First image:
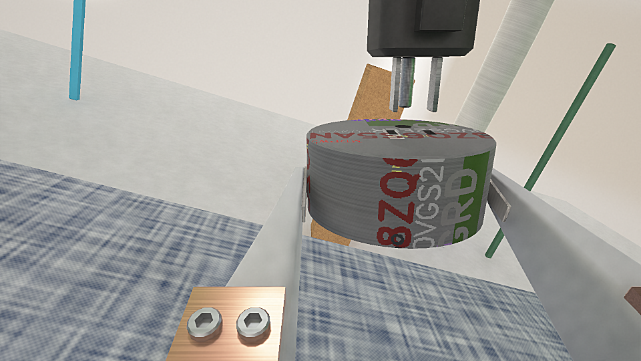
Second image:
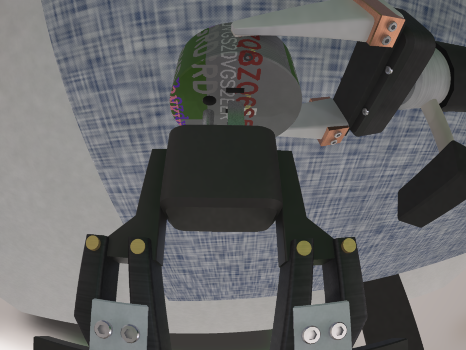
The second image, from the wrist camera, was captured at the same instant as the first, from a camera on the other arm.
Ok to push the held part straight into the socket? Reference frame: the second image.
Yes. It's lined up and straight, so slide it straight in.

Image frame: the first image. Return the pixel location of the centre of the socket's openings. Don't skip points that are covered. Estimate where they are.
[406, 129]

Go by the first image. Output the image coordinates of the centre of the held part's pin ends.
[408, 109]

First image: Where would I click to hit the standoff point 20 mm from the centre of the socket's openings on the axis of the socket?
[411, 69]

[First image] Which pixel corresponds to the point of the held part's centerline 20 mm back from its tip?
[413, 47]

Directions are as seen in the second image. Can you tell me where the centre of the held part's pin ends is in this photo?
[222, 112]

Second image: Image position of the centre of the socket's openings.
[222, 100]

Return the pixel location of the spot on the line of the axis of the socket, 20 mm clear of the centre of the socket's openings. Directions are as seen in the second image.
[222, 136]

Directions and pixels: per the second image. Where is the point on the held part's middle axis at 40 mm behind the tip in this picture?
[221, 199]

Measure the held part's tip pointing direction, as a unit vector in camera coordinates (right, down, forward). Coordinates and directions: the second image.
[0.00, -0.87, 0.49]

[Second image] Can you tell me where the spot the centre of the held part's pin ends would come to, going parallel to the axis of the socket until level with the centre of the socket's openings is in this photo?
[222, 100]

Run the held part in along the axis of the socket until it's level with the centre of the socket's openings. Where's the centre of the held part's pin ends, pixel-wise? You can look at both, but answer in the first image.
[406, 129]
